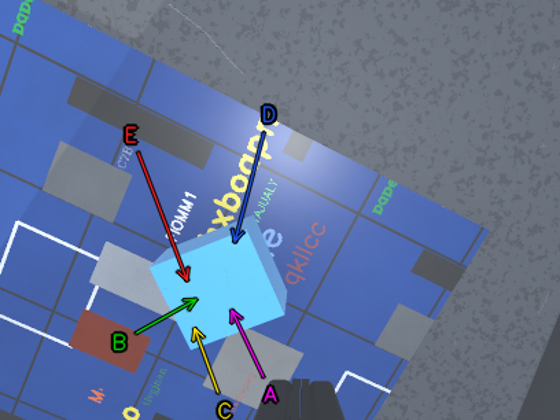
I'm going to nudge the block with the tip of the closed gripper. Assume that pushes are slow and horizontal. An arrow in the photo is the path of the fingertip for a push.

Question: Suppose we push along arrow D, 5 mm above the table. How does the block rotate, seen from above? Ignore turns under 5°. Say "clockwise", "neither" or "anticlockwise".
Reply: clockwise
